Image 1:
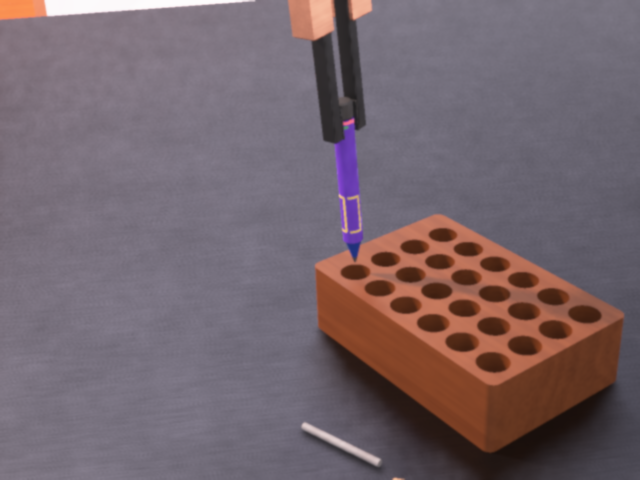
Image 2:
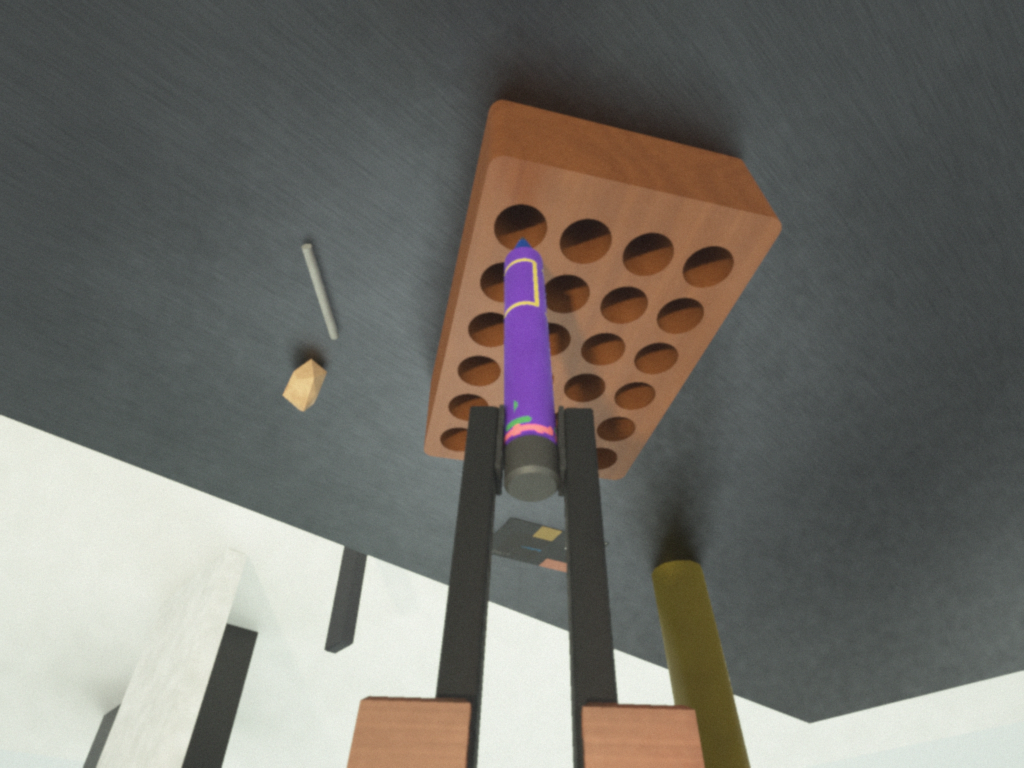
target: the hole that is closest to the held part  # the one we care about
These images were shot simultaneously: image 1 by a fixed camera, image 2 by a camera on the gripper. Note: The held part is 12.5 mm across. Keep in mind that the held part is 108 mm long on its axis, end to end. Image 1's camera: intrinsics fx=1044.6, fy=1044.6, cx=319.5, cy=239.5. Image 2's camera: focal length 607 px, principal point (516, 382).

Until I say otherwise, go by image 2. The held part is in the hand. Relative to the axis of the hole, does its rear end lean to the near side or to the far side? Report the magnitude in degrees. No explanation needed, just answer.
3 deg to the near side

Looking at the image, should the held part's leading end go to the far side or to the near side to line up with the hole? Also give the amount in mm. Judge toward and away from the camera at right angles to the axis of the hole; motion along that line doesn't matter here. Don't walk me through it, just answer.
0.4 mm to the far side

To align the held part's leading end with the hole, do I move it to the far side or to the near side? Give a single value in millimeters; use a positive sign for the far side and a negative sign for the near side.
0.4

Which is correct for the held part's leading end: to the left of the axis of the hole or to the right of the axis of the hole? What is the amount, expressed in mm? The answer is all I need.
0.6 mm right

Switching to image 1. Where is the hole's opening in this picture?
(355, 272)

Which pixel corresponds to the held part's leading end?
(355, 261)

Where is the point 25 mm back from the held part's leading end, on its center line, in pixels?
(352, 226)

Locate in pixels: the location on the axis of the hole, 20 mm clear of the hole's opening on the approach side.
(354, 244)

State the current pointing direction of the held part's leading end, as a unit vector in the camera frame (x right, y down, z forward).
[0.09, 0.88, 0.47]

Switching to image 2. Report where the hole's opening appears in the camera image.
(520, 228)

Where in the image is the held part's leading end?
(522, 238)

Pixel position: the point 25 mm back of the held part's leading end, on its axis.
(524, 278)

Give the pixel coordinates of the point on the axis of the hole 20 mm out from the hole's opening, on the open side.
(522, 260)

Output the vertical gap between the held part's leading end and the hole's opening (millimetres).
7.1

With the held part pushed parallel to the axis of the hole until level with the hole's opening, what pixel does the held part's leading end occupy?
(522, 227)

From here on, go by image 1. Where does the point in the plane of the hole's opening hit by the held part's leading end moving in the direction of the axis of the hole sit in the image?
(355, 271)
